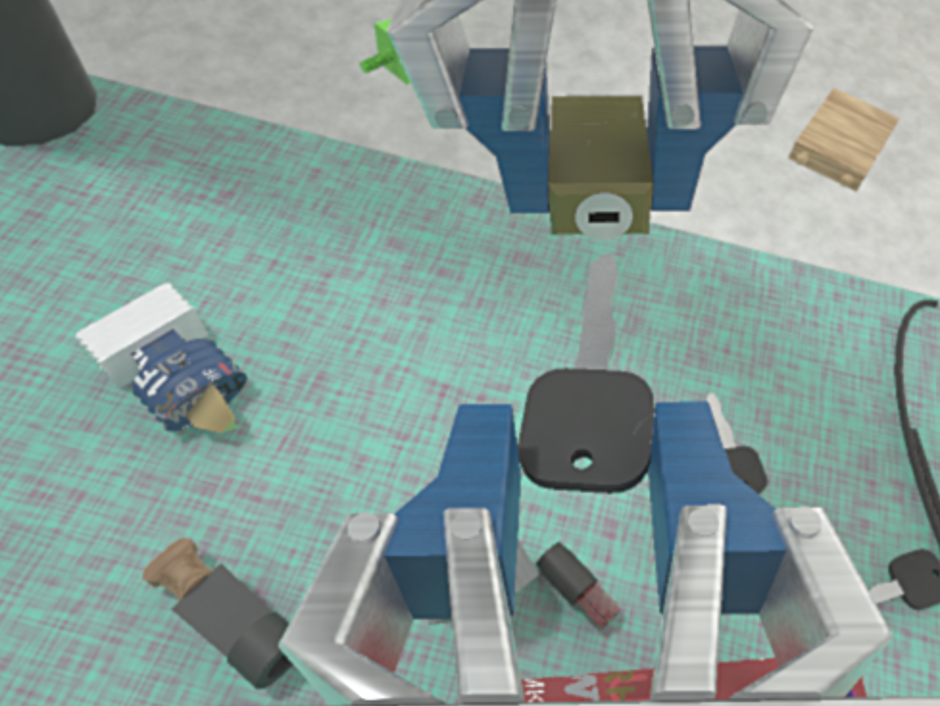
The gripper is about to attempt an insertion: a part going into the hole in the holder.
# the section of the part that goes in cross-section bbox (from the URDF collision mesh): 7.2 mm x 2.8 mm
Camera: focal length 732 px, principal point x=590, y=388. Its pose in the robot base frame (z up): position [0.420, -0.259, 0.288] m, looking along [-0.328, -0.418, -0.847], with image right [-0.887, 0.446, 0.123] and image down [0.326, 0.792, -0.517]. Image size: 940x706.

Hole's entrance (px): x=604, y=217
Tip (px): x=609, y=258
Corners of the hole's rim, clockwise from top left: x=587, y=212, x=620, y=211, x=619, y=222, x=588, y=222
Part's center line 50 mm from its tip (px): x=583, y=458
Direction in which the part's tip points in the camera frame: [0.11, -0.84, 0.53]
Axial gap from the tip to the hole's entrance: 13.4 mm
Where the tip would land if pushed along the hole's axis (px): x=607, y=221
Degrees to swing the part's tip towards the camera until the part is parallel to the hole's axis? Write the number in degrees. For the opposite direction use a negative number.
-7
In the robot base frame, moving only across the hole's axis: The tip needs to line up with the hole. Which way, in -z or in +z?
+z
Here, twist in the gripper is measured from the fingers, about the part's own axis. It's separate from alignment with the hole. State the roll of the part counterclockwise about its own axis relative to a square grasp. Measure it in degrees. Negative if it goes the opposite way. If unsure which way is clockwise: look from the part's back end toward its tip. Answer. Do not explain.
+4
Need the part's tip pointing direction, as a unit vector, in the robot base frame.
[-0.55, -0.84, -0.01]
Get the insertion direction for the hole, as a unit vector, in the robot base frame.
[-0.45, -0.88, -0.15]
